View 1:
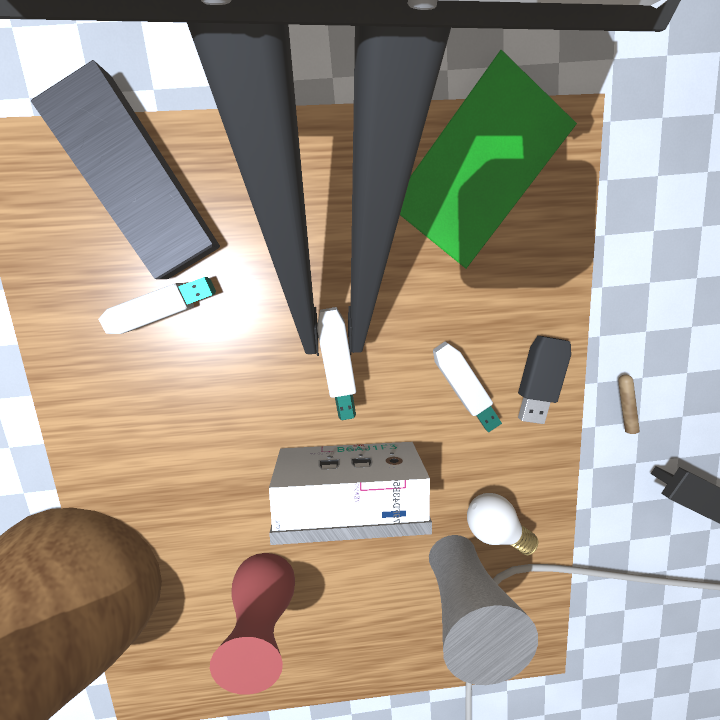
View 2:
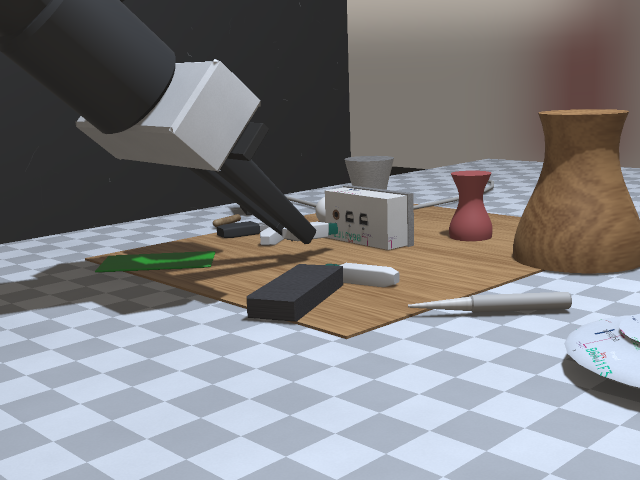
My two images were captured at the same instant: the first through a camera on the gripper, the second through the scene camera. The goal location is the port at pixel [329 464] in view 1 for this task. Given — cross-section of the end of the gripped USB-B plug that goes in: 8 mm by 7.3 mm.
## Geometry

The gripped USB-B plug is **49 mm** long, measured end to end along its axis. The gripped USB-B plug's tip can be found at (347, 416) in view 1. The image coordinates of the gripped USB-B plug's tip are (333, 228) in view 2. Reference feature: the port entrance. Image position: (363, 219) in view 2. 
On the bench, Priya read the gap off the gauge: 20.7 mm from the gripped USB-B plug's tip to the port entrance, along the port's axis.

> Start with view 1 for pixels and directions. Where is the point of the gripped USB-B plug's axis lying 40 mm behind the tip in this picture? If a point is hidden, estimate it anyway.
(332, 330)
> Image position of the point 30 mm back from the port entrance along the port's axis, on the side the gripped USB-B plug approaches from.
(326, 400)
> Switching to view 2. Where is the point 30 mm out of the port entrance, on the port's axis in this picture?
(332, 225)
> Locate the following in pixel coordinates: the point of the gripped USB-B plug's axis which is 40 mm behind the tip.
(295, 232)
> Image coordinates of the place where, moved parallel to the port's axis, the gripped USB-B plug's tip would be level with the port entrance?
(355, 223)
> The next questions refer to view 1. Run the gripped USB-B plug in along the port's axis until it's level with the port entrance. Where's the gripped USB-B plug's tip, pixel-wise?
(348, 458)
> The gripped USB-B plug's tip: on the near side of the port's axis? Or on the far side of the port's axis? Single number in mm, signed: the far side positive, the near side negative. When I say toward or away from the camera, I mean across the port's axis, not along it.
+4
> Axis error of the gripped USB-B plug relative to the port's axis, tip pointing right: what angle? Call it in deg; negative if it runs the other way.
+8
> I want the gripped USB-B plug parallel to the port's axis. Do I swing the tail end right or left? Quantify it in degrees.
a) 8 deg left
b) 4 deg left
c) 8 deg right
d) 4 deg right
c
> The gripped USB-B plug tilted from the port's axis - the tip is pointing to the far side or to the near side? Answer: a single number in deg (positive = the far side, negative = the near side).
+5
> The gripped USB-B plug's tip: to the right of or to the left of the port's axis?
right
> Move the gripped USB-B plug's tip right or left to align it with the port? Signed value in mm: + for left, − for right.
+9
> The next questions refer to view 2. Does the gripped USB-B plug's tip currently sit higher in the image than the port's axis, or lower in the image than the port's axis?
lower
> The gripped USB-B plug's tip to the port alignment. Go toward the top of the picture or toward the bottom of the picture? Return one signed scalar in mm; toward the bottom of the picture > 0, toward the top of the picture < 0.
-2
